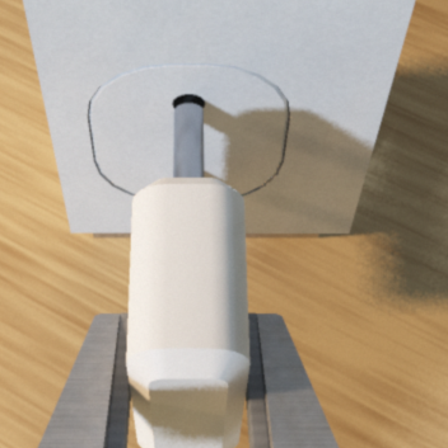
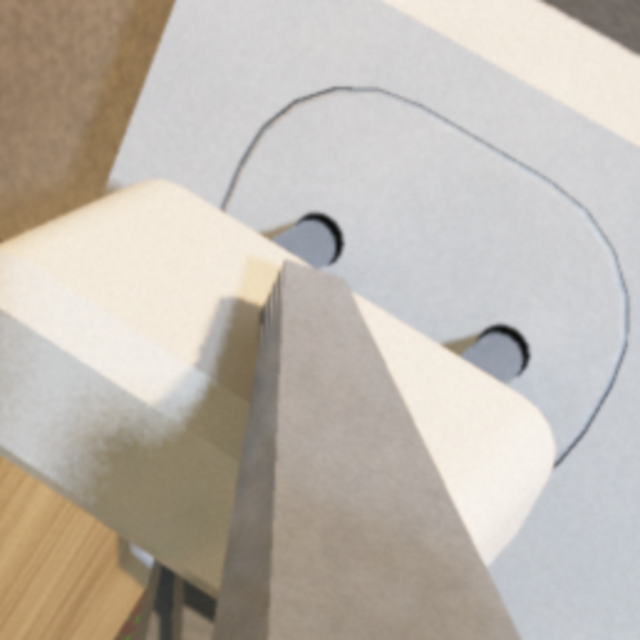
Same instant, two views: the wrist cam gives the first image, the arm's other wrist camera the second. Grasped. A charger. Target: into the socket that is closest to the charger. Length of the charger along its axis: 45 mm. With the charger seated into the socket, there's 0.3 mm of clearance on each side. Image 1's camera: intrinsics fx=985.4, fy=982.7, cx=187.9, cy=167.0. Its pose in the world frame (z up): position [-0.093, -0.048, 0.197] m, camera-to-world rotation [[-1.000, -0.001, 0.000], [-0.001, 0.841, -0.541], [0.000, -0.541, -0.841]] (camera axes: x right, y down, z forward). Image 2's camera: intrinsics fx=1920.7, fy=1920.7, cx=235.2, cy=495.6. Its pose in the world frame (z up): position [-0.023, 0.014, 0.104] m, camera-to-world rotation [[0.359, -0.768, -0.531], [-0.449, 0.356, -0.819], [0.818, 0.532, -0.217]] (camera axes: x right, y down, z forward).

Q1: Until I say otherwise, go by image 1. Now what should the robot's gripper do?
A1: It's lined up and straight, so slide it straight in.
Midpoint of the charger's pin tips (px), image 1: (188, 145)
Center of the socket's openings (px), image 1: (188, 140)
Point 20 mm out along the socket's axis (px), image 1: (188, 253)
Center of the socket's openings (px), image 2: (409, 295)
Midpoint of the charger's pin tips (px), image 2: (405, 299)
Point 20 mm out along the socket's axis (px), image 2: (312, 364)
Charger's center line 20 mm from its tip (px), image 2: (308, 369)
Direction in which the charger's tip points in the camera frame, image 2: [0.45, -0.35, 0.82]
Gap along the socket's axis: 1.1 mm
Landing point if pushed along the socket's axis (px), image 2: (410, 295)
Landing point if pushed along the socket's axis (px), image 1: (188, 139)
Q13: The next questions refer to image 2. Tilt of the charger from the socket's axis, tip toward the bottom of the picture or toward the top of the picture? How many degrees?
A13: 0 degrees
